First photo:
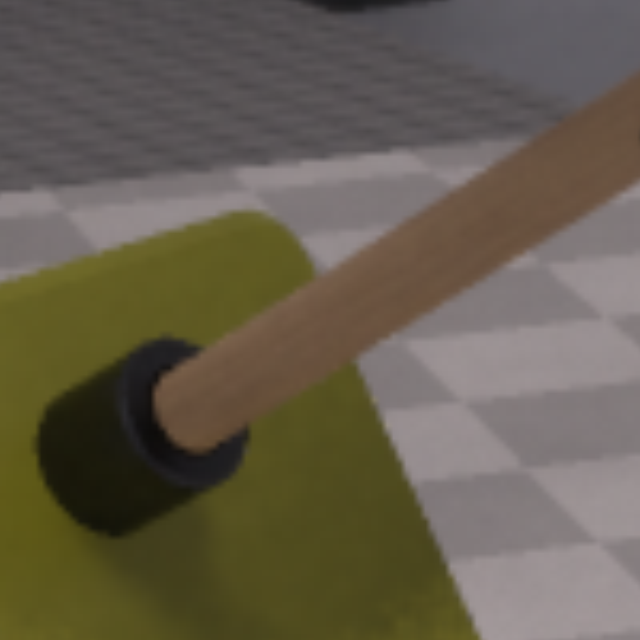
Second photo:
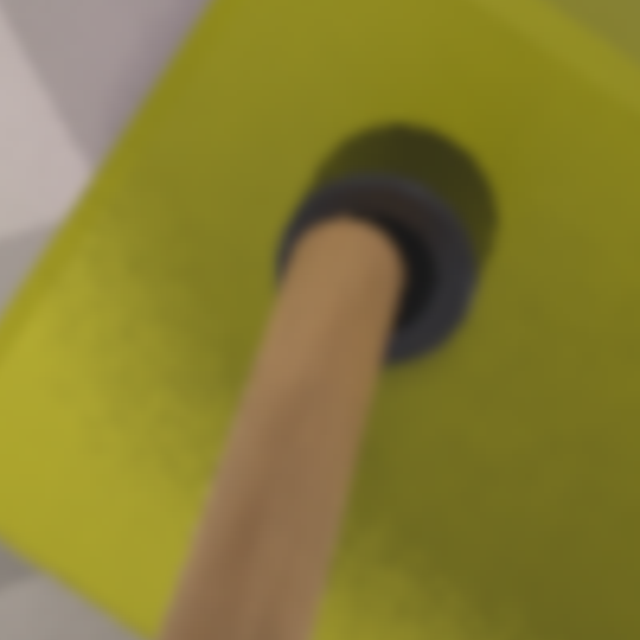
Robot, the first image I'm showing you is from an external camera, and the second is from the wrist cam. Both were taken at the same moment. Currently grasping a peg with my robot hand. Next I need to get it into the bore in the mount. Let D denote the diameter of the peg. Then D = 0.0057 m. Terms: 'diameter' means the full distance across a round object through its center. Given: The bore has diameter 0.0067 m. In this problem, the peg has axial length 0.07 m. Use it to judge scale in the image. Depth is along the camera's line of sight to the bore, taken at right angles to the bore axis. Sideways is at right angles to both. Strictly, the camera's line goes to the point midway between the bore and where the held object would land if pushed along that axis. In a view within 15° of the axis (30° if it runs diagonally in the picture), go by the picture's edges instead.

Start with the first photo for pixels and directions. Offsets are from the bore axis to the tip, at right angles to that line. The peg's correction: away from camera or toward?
Away from the camera.
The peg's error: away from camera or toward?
Toward the camera.
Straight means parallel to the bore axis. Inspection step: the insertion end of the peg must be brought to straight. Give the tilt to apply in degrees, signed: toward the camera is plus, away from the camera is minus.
-3°
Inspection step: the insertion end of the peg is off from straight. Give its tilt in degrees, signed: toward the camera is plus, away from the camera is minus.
3°
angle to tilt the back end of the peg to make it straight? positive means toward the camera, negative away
+3°
